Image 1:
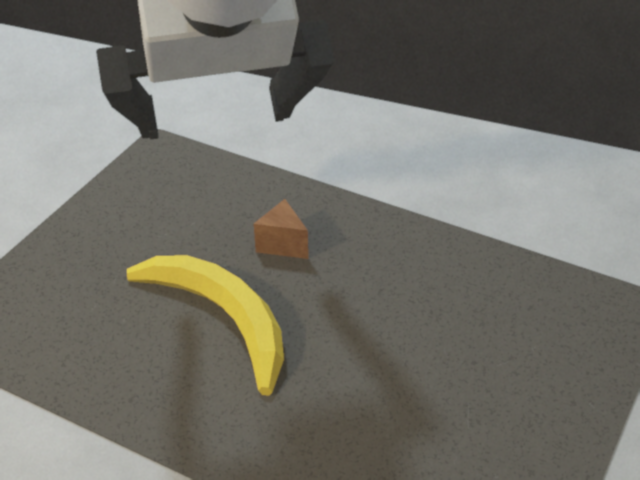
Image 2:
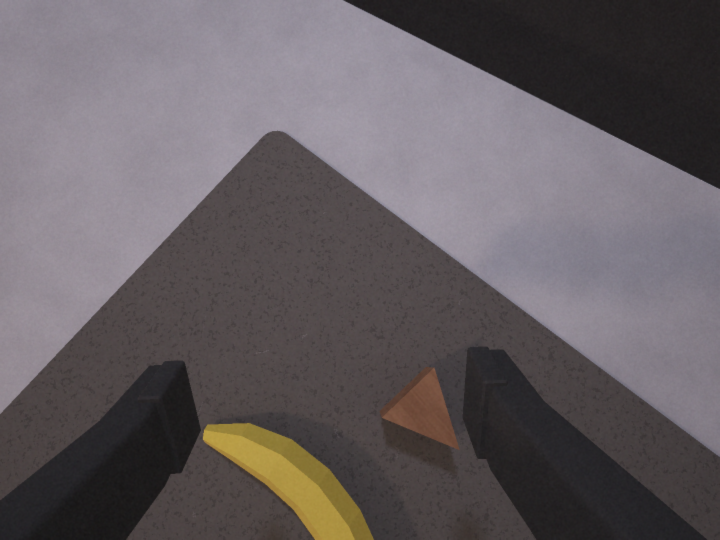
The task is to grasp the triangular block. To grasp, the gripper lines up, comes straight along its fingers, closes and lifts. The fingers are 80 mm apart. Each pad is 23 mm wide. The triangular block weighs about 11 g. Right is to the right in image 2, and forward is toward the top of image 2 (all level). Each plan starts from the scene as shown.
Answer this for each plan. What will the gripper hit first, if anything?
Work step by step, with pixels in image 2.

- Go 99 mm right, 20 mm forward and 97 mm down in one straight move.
Path of the gripper's tip: (329, 390) to (528, 339)
Height above the table: 116 mm to 19 mm
After 119 mm, a finger hits the triangular block at (430, 371).
Answer: The triangular block

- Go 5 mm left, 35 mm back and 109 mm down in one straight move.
Path of the gripper's tip: (329, 390) to (335, 445)
Height above the table: 116 mm to 7 mm
After 89 mm, a finger hits the triangular block at (440, 441).
Answer: The triangular block
